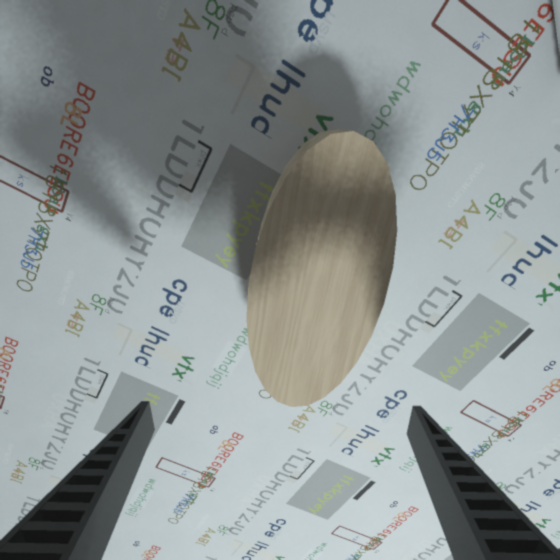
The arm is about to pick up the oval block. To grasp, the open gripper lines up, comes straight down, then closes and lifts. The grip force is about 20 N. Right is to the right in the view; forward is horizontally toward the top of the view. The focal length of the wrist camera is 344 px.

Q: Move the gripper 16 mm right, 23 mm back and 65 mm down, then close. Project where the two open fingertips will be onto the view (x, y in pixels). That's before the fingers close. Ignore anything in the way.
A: [222, 361] and [395, 364]

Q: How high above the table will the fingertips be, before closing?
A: 12 mm

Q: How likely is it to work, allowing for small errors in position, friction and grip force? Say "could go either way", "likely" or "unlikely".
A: could go either way
